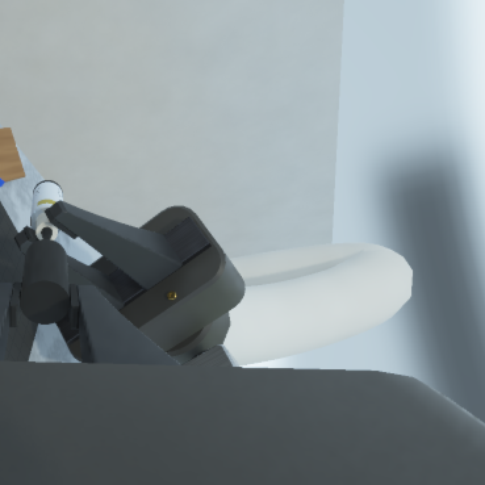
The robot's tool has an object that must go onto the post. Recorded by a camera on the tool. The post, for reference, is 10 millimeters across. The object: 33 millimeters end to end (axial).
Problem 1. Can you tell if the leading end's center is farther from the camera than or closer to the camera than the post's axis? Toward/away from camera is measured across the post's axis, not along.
closer

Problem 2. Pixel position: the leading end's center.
(46, 258)

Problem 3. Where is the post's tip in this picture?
(46, 239)

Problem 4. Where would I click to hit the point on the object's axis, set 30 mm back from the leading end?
(44, 298)

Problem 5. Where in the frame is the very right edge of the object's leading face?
(66, 259)

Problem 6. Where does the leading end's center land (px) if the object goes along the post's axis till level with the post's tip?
(46, 235)
